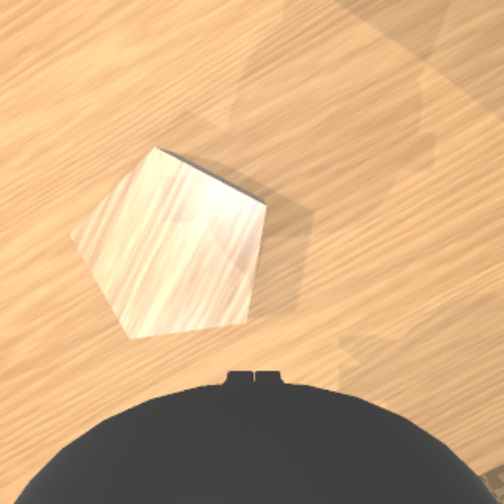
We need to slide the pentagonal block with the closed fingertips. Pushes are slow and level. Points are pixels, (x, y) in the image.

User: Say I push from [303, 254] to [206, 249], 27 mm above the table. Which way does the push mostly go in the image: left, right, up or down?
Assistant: left

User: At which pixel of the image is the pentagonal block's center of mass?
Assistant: [181, 244]

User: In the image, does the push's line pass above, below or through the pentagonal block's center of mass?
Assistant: Through it

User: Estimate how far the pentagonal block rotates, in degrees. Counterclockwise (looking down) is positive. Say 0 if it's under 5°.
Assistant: 0
